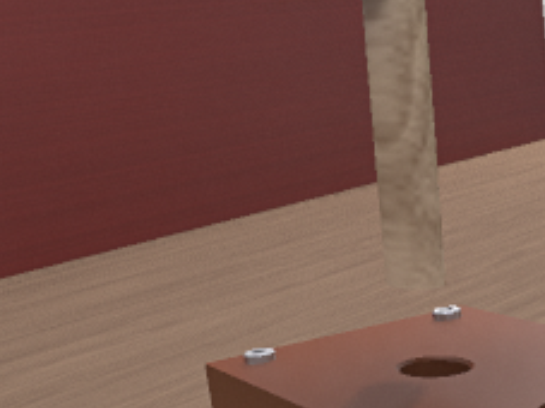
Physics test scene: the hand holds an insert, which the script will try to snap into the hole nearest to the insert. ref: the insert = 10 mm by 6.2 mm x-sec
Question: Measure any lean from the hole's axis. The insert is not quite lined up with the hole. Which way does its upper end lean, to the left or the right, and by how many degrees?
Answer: To the right, 3°
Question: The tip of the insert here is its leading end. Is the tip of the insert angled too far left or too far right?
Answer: Too far left
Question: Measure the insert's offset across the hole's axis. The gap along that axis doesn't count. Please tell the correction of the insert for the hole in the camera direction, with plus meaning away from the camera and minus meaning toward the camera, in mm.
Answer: -6.2 mm
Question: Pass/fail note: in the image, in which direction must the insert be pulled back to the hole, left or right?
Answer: Right
